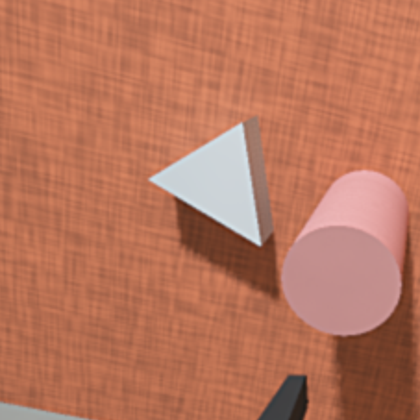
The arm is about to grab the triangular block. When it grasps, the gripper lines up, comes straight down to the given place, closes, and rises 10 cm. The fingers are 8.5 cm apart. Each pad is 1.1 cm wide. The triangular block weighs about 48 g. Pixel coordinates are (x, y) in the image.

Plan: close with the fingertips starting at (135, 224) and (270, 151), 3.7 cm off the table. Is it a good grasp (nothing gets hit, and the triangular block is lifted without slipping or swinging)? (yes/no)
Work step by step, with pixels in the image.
Way in: clear.
Between the pads: nothing. They close 0.7 cm short of it.
Answer: no
